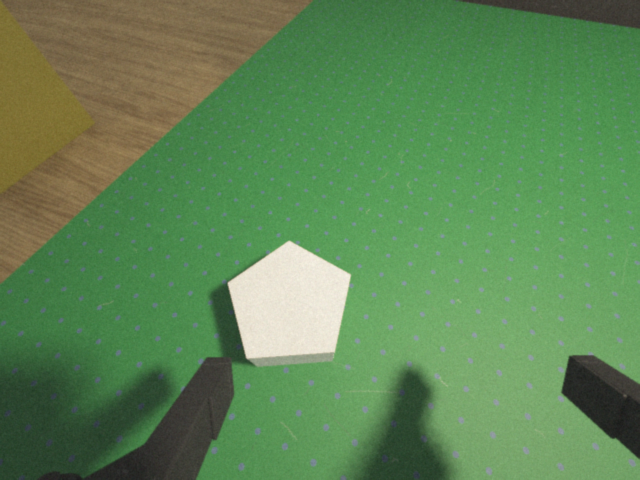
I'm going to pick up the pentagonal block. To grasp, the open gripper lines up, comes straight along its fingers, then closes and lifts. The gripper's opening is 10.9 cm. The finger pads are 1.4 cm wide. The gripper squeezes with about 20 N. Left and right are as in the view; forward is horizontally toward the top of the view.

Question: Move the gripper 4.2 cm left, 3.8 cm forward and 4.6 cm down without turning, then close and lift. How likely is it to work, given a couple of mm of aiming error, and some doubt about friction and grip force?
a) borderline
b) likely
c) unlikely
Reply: b
